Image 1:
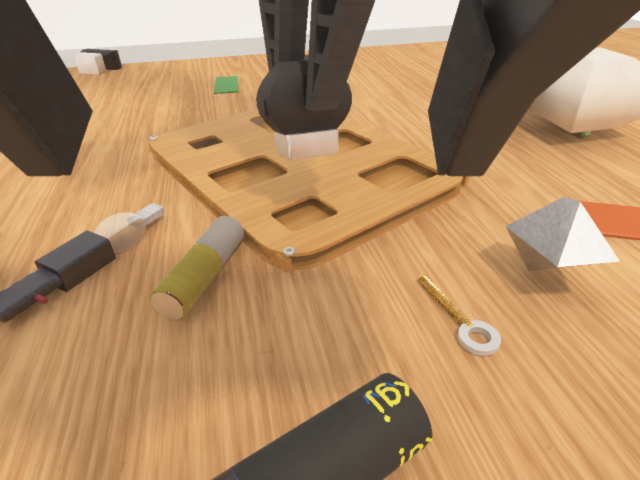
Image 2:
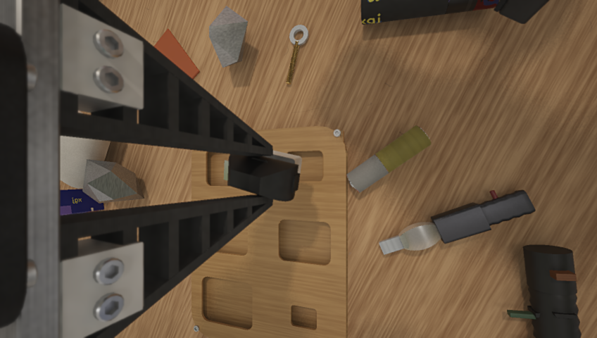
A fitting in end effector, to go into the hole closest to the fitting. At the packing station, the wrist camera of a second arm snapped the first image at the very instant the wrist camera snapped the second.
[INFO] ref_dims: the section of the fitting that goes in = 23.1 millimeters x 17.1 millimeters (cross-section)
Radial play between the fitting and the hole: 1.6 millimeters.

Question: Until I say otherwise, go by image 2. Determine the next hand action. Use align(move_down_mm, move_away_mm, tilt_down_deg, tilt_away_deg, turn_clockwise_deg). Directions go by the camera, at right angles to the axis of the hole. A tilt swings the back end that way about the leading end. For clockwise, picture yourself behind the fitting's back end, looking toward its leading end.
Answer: align(-1.7, -3.6, -13, -5, -13)
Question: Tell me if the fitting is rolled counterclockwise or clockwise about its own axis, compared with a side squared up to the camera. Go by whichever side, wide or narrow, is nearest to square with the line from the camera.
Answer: clockwise
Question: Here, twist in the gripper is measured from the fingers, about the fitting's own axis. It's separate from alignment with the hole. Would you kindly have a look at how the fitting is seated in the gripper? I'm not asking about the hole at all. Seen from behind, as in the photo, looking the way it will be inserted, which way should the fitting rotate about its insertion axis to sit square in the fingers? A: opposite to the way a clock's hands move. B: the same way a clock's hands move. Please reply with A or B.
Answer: A
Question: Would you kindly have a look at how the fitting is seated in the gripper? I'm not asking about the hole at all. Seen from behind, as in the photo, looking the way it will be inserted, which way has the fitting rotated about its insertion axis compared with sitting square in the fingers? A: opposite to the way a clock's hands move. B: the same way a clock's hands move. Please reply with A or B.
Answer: B
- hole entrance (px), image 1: x=304, y=212
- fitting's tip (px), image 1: x=307, y=154
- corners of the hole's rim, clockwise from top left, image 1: x=267, y=212, x=313, y=194, x=340, y=211, x=293, y=232
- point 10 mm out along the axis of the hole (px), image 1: x=303, y=193
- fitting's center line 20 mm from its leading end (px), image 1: x=304, y=105
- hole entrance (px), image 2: x=303, y=166
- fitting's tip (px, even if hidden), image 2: x=283, y=167
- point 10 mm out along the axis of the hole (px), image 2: x=298, y=165
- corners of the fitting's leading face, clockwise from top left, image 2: x=268, y=149, x=302, y=157, x=298, y=184, x=265, y=176
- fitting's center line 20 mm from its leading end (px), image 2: x=264, y=174
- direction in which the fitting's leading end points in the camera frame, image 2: [0.43, -0.21, 0.88]
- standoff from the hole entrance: 27.2 mm
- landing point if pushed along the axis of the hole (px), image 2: x=298, y=168
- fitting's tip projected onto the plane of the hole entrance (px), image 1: x=309, y=208
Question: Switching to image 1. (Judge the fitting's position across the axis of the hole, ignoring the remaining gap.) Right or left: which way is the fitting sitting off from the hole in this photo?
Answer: right
